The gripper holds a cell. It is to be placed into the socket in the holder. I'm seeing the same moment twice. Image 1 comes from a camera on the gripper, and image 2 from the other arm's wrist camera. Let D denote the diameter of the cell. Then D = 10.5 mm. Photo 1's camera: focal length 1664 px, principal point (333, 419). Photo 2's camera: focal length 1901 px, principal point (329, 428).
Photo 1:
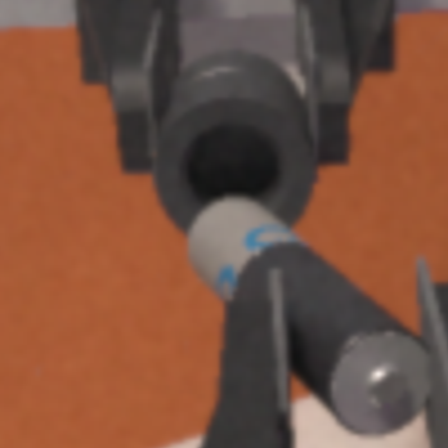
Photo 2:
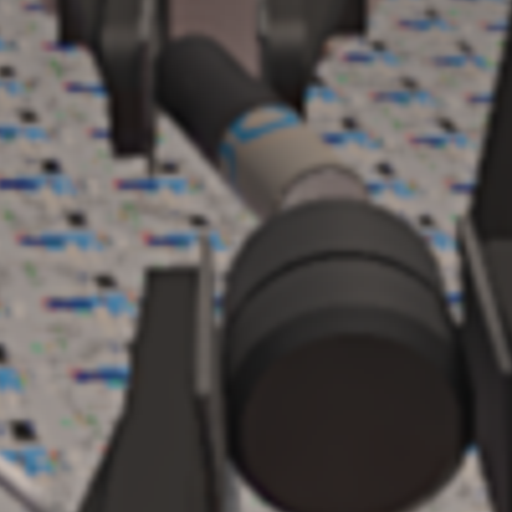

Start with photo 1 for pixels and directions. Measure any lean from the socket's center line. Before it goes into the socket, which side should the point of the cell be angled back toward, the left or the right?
It should be angled back toward the right.
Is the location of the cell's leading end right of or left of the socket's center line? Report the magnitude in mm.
left, 0.2 mm
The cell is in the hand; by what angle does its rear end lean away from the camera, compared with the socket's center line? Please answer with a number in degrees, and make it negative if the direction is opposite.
-4
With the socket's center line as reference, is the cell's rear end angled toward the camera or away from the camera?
toward
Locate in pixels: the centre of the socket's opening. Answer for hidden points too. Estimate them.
(234, 176)
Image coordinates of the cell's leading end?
(232, 243)
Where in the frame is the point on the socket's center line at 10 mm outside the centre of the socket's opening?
(234, 203)
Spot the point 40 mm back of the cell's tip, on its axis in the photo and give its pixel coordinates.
(365, 368)
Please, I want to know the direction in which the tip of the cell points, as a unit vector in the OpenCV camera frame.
[-0.35, -0.37, 0.86]
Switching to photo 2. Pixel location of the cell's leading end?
(324, 216)
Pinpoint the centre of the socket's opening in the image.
(334, 303)
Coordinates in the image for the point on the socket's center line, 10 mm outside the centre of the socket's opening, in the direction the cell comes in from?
(328, 259)
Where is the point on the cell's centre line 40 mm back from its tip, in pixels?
(200, 87)
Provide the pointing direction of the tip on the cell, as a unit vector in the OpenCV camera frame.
[0.36, 0.46, -0.81]
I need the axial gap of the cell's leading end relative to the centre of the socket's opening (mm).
22.0 mm
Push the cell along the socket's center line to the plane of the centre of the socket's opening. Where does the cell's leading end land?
(336, 307)
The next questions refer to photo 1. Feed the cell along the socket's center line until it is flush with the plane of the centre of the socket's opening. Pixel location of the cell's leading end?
(232, 179)
